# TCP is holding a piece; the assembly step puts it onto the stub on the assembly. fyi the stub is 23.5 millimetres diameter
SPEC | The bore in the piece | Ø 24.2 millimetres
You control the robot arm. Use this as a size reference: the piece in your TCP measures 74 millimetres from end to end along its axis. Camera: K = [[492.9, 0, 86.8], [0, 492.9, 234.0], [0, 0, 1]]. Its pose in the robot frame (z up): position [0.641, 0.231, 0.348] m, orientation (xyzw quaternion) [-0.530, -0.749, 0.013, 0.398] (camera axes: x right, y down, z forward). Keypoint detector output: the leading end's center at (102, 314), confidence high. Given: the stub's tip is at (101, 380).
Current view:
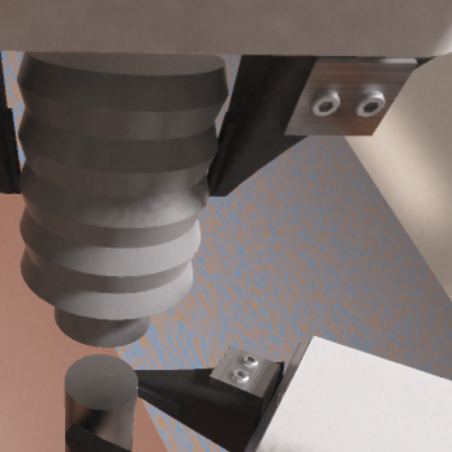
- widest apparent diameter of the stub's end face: 73 px
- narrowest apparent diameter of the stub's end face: 55 px
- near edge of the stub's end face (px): (100, 409)
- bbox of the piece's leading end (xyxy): [54, 286, 150, 348]
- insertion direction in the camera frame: [-0.01, 0.87, 0.50]
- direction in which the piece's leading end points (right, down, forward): [-0.05, 0.87, 0.50]
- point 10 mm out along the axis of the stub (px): (102, 357)
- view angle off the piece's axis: 51°
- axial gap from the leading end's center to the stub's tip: 25.0 mm
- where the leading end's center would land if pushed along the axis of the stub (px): (100, 375)
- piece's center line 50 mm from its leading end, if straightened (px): (108, 155)
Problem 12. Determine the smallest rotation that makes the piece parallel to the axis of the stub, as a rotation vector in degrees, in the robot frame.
[2, 0, 1]
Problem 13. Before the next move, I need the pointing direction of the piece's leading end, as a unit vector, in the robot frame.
[0.38, 0.54, -0.75]
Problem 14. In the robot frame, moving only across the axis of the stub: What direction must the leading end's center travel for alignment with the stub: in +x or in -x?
+x
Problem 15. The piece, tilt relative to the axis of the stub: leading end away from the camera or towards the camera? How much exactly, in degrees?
0°
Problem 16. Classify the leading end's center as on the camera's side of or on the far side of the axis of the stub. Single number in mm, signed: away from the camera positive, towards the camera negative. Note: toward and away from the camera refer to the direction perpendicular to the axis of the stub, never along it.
2.0
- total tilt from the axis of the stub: 2°
